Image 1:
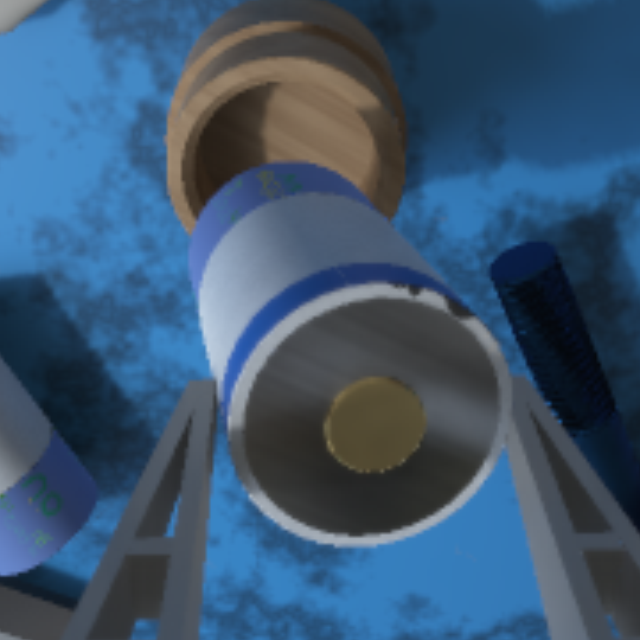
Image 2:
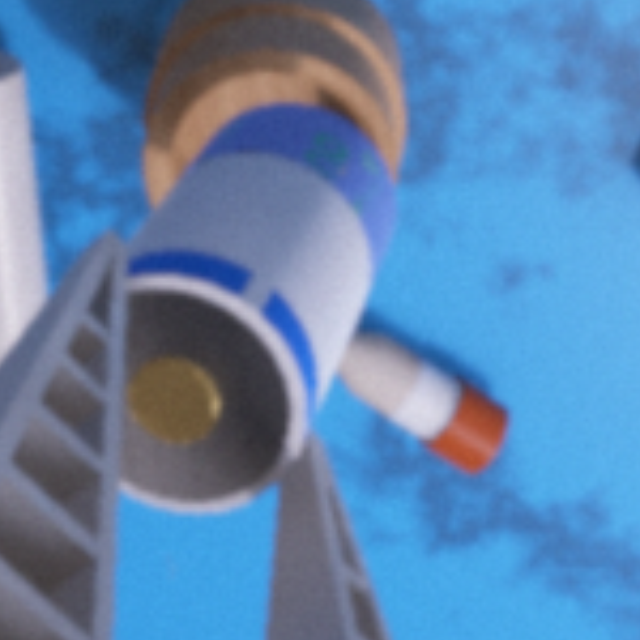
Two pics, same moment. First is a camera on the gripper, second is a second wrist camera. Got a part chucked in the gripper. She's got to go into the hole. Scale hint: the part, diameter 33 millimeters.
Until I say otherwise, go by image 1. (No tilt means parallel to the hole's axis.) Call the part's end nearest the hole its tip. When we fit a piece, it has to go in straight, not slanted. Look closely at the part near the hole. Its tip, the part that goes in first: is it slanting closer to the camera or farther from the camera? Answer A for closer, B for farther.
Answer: B
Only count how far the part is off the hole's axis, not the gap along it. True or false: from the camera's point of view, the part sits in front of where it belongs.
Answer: False
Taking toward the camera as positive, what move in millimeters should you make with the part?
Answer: 6.7 mm
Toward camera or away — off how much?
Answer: 6.7 mm away from the camera.
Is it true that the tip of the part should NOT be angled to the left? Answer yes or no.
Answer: yes
